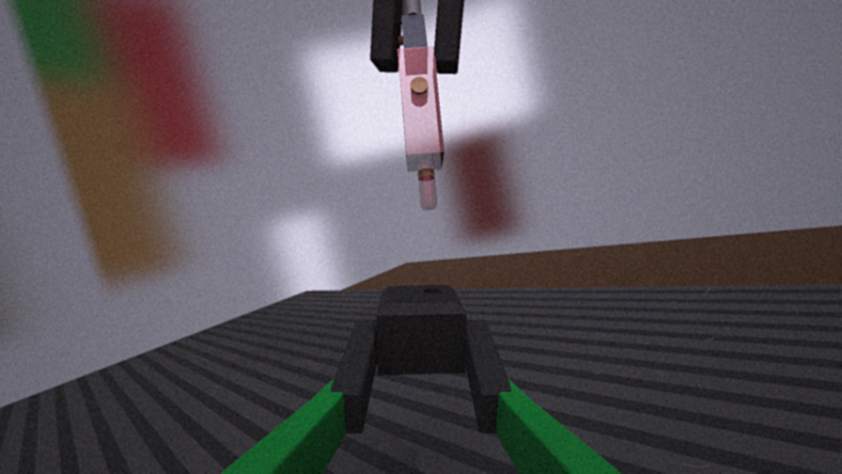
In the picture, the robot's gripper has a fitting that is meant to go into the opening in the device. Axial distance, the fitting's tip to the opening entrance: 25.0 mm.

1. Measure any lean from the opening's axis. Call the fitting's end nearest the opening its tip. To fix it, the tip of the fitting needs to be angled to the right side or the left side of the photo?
It needs to be angled to the left side.

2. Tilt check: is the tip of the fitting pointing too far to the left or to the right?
right

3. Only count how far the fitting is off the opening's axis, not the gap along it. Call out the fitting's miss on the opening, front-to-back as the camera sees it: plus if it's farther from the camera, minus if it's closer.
-3 mm

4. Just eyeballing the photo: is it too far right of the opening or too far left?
It's too far left.

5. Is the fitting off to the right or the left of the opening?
It's off to the left.

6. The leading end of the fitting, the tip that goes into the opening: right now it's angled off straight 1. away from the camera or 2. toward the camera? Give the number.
2

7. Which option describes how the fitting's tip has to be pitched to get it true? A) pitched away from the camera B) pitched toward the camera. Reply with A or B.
A

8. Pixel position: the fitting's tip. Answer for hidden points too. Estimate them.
(429, 208)

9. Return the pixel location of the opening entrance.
(432, 290)

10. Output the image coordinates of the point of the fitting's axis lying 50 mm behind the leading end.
(415, 52)

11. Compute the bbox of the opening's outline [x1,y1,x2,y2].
[423, 288, 440, 293]

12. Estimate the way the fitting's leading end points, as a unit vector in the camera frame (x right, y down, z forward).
[0.08, 0.98, -0.18]

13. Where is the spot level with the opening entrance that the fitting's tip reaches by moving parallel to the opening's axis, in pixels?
(429, 293)
